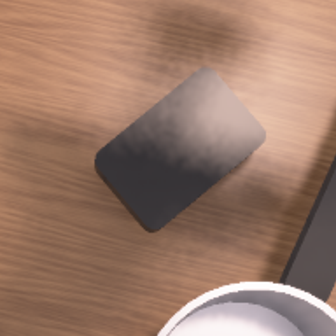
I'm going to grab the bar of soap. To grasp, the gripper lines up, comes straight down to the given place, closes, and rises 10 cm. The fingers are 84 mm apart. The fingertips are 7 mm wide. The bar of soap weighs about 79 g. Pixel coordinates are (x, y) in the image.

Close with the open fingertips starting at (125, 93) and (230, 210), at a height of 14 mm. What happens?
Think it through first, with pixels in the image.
Way in: clear.
The fingers overlap it by 9 mm from their tips.
Width at the pads: 52 mm
Once gripped, the pads press on it head-on.
Weight: about 79 g
Center of mass: (178, 151), 1 mm horizontally from the middle of where it's gripped
The pads can hold that.
Answer: It's held firmly, and lifts cleanly.
